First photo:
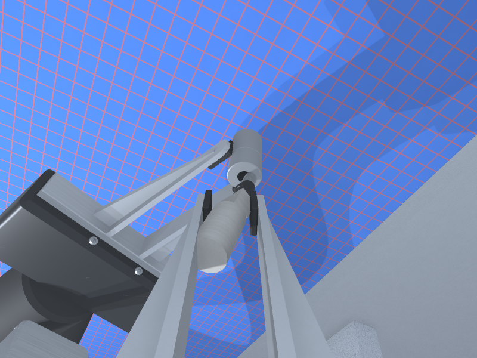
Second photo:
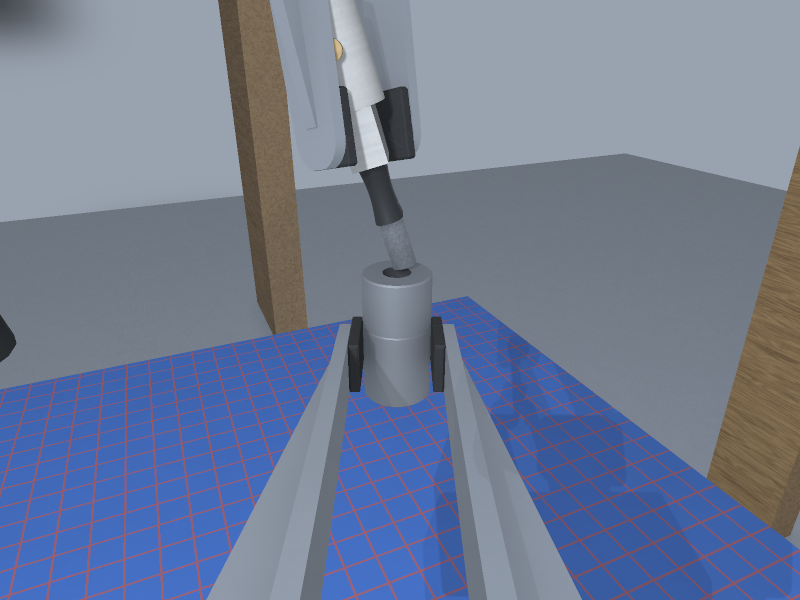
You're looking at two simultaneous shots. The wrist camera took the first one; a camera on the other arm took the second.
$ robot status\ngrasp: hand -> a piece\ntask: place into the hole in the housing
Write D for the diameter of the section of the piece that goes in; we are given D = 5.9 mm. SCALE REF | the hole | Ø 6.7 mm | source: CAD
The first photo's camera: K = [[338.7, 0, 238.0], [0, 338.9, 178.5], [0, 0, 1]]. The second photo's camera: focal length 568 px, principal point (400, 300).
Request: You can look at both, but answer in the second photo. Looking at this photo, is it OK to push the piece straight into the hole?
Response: Not yet. Swing the piece's tail end 17 degrees right, pivoting on its leading end. Move the piece 1.8 mm left and 2.5 mm closer to the camera. Then slide it straight in.
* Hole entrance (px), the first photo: (244, 177)
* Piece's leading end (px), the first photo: (250, 178)
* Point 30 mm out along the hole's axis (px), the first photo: (240, 221)
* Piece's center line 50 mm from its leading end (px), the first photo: (217, 236)
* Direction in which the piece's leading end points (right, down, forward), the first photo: [0.26, -0.40, 0.88]
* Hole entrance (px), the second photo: (396, 272)
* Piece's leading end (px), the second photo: (404, 264)
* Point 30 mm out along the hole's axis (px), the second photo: (396, 139)
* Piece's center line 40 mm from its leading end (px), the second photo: (348, 91)
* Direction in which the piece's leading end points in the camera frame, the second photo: [0.29, 0.86, 0.42]
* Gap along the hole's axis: 1.0 mm
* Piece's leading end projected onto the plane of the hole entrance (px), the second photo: (404, 268)
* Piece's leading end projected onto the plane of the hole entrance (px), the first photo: (250, 176)
